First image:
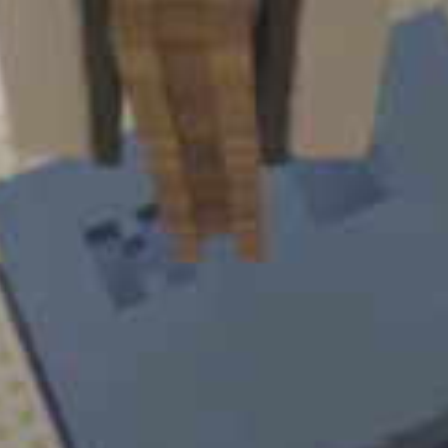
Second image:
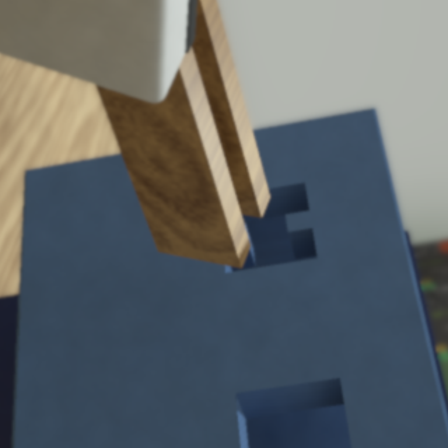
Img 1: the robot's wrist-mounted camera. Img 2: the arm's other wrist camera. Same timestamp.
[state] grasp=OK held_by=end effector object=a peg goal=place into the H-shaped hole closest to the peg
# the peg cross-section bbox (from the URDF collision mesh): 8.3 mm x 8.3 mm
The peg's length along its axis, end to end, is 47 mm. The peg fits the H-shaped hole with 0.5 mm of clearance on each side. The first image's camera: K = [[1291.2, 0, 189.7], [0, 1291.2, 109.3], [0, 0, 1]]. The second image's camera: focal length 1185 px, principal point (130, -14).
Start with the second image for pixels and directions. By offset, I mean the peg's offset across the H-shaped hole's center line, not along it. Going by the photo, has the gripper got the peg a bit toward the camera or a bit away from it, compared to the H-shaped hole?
A bit toward the camera, 6 mm.
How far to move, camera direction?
6 mm away from the camera.
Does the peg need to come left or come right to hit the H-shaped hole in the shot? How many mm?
Right, 5 mm
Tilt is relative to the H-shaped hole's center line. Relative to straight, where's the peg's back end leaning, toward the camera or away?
It's leaning away from the camera.
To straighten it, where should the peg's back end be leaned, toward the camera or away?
It should be leaned toward the camera.
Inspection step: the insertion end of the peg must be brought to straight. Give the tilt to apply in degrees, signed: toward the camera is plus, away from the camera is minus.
-4°
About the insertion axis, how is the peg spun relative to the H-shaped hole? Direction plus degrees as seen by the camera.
CW 24°
